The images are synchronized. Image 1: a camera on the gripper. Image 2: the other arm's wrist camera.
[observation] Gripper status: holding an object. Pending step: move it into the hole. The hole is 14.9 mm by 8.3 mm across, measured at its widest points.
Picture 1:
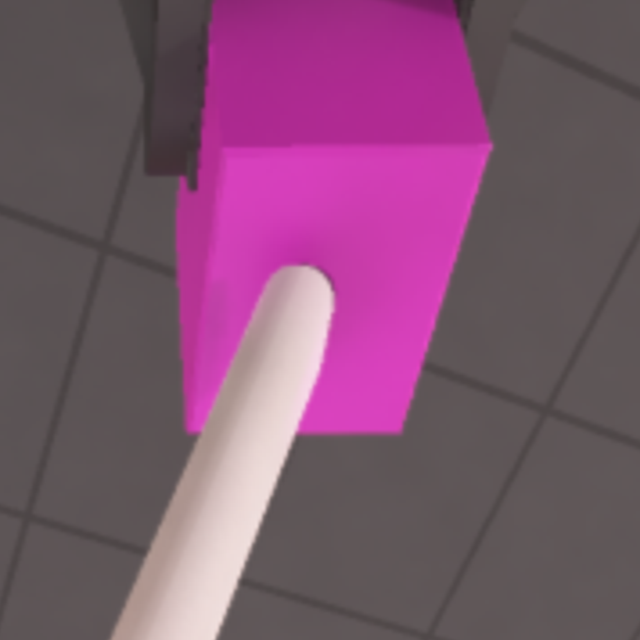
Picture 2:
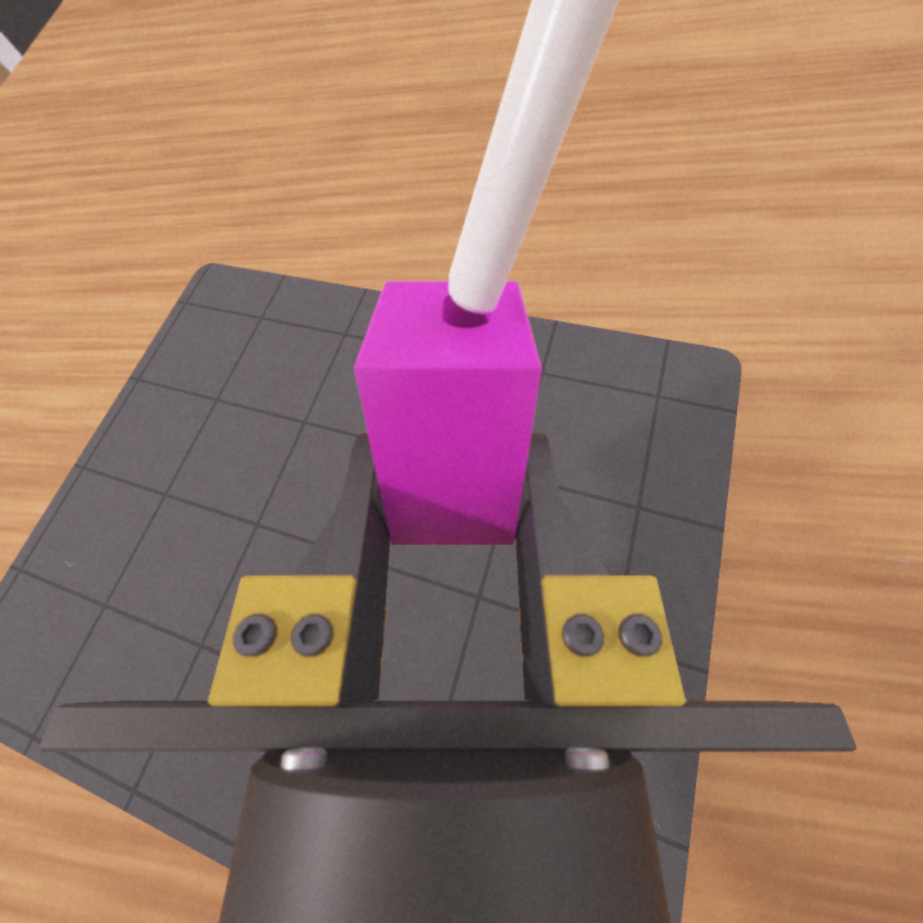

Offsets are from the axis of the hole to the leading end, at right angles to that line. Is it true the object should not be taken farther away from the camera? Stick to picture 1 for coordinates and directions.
No
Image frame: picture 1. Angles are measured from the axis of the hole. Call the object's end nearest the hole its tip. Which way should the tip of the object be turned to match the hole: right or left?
Left
